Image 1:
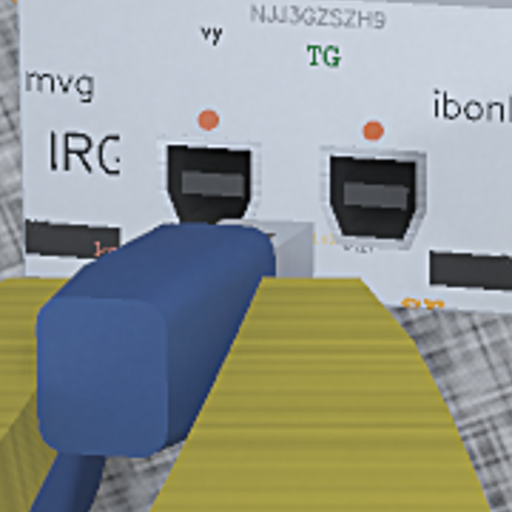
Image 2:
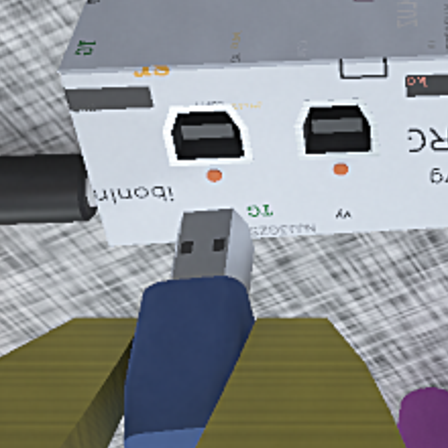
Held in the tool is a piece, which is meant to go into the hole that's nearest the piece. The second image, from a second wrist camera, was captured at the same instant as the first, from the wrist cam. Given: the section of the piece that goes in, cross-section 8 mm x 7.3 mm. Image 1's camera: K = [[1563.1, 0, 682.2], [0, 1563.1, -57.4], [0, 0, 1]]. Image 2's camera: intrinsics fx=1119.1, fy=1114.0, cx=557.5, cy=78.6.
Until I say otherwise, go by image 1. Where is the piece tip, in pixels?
(271, 261)
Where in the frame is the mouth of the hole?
(373, 198)
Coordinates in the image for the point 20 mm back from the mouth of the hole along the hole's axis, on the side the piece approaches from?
(300, 267)
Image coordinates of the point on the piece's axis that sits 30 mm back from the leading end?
(101, 377)
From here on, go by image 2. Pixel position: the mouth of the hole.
(206, 135)
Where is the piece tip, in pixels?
(214, 229)
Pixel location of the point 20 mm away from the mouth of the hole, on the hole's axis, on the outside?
(183, 244)
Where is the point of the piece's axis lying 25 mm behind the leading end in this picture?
(188, 415)
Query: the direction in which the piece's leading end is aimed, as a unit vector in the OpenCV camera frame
[-0.12, -0.65, 0.75]
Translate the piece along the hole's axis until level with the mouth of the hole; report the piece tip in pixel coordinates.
(232, 132)
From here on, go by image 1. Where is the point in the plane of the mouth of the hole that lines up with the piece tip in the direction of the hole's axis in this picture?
(340, 199)
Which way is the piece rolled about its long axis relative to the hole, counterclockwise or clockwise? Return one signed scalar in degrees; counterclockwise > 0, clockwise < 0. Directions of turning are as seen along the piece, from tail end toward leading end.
2
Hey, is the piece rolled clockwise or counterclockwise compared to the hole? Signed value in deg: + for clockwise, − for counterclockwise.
-2
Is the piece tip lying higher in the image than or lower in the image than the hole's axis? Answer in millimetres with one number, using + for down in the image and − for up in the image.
0
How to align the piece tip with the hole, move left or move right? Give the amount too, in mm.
Right, 3 mm
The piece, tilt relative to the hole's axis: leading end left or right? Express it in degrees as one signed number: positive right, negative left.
0
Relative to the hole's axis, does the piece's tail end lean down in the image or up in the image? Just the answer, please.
Up
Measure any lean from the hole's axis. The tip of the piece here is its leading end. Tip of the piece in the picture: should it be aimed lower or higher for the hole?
higher
